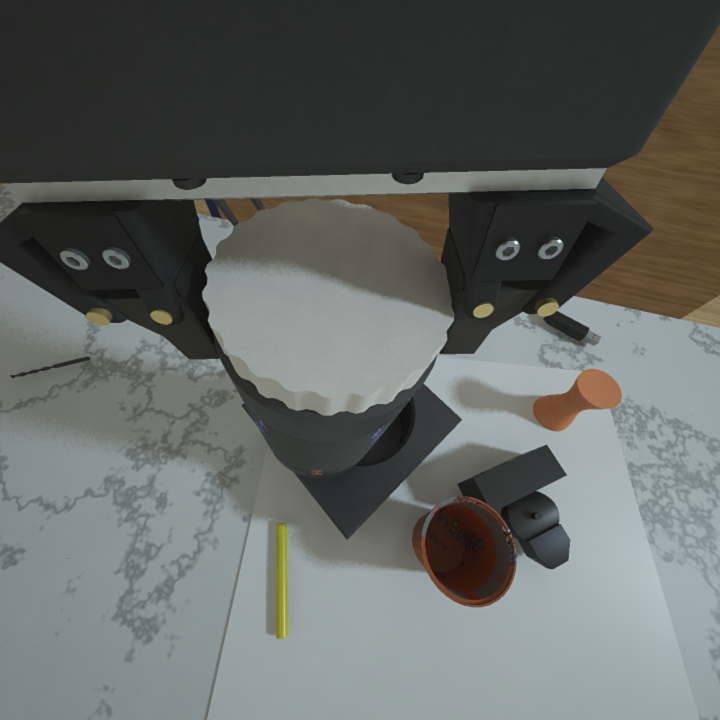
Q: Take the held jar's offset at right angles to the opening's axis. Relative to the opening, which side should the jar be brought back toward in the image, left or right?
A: Right
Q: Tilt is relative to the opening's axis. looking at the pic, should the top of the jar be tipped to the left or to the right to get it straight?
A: left
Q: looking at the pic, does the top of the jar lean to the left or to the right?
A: right
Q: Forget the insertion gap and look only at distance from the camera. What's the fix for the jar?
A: Move it away from the camera.
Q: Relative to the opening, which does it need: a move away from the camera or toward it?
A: away
